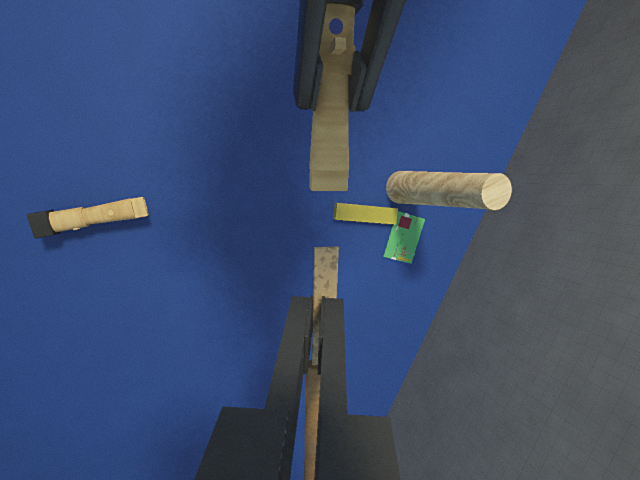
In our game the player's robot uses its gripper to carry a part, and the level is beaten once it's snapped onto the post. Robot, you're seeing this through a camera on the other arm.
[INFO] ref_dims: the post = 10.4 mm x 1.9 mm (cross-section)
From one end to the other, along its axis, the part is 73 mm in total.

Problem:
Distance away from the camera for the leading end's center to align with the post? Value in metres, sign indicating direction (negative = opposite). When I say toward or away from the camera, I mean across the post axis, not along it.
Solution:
-0.0001

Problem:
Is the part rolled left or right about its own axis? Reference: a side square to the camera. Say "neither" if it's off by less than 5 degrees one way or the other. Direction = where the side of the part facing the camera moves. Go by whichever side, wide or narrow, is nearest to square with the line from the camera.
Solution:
Right

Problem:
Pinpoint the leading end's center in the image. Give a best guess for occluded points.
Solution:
(328, 189)

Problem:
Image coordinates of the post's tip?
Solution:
(326, 247)

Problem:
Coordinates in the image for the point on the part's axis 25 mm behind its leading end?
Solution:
(330, 123)

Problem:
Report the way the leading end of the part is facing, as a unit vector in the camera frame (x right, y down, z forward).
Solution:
[-0.02, 0.95, 0.32]

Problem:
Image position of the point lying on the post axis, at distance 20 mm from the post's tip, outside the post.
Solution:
(328, 200)

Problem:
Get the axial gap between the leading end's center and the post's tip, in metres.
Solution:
0.0243

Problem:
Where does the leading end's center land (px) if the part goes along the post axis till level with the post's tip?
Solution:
(326, 247)

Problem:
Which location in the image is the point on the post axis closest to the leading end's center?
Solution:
(328, 189)
